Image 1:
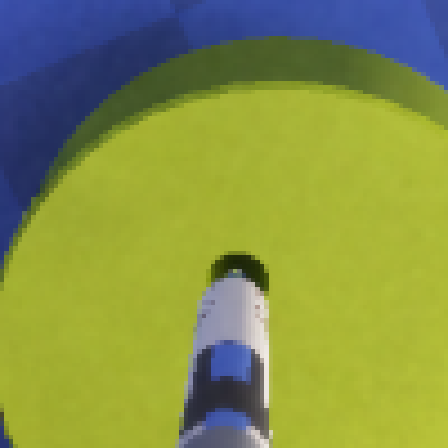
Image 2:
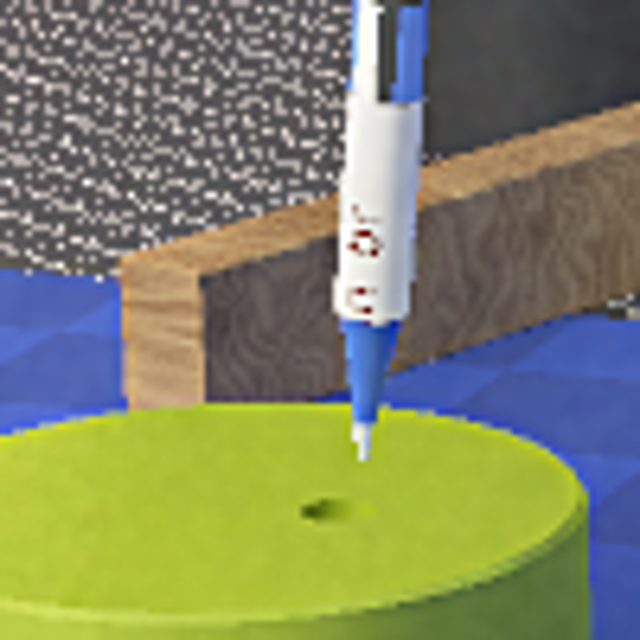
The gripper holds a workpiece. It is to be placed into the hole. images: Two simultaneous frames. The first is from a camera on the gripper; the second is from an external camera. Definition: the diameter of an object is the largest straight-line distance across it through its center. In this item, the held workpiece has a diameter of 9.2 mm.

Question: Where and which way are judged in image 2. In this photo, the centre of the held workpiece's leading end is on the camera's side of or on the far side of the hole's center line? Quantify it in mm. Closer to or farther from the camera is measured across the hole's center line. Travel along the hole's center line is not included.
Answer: camera's side, 3.8 mm

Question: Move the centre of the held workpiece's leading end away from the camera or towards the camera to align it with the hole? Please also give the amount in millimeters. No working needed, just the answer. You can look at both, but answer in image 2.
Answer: away, 3.8 mm

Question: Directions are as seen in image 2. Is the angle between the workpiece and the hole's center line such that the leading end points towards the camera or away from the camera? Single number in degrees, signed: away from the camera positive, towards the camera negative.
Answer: 9

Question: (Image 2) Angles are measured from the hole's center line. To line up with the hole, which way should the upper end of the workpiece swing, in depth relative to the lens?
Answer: Away from the lens

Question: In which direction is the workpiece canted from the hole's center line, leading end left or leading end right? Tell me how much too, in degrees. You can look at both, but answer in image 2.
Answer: left, 5°

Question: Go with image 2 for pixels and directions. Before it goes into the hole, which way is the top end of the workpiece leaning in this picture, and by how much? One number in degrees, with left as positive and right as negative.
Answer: -5°

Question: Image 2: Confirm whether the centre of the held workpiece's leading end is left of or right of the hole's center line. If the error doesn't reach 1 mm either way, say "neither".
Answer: right

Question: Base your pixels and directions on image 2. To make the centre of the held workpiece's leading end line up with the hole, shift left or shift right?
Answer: left
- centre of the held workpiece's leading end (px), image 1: [235, 272]
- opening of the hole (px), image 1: [237, 281]
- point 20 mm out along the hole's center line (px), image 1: [230, 342]
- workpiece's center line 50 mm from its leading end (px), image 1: [228, 380]
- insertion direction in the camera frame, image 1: [0.00, -0.23, 0.97]
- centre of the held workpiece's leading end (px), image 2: [362, 459]
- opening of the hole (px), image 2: [337, 510]
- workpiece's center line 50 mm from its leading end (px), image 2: [386, 91]
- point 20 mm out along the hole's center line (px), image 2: [331, 359]
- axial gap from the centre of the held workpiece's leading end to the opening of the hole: 7.8 mm
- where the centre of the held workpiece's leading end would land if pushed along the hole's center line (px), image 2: [365, 518]
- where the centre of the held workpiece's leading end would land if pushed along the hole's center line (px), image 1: [237, 250]
